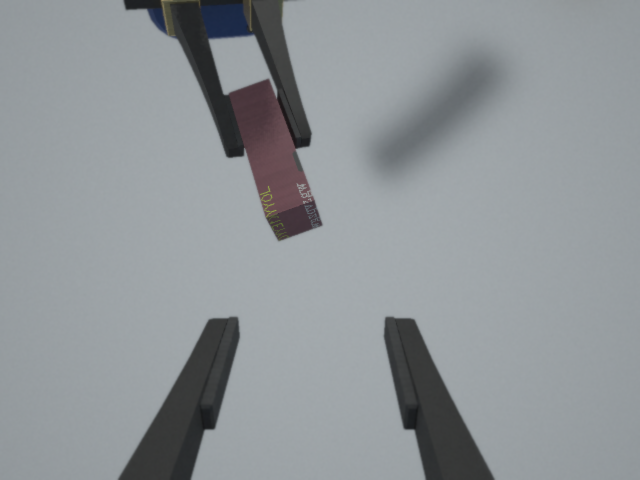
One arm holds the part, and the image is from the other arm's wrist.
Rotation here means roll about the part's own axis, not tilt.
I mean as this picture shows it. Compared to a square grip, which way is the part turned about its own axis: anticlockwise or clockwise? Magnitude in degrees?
anticlockwise, 17°
